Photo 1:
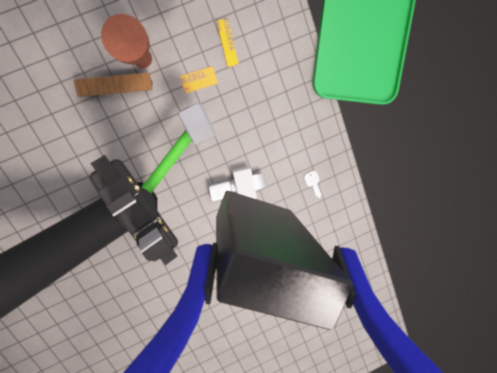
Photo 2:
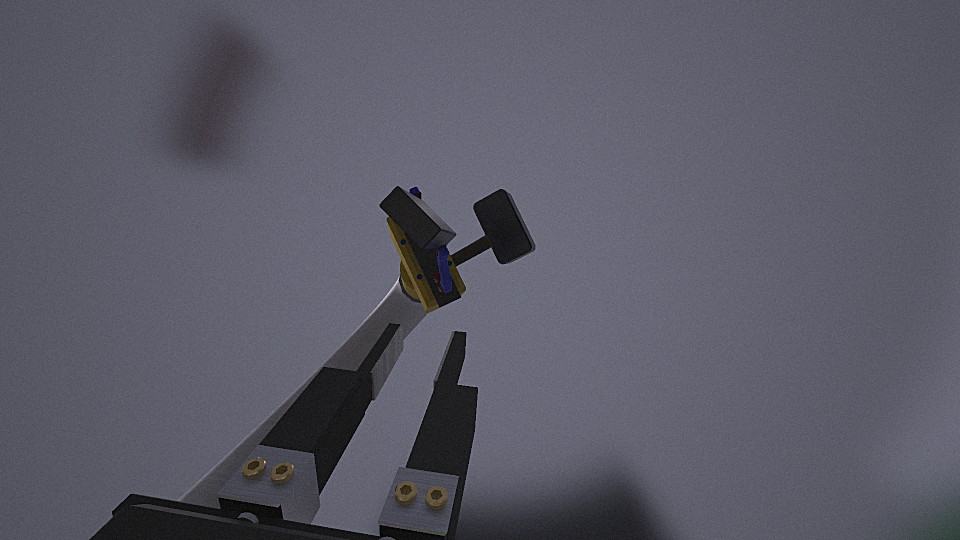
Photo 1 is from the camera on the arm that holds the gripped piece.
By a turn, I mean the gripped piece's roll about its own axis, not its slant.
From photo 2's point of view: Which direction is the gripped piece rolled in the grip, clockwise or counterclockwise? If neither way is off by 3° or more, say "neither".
Counterclockwise
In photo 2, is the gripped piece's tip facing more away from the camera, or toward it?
Toward
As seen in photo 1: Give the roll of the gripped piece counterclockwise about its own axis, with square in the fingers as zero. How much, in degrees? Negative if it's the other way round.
-18
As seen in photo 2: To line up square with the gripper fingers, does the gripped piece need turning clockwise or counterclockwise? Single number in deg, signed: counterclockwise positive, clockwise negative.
-18
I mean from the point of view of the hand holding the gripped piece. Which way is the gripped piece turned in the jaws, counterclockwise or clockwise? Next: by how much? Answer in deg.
18° clockwise
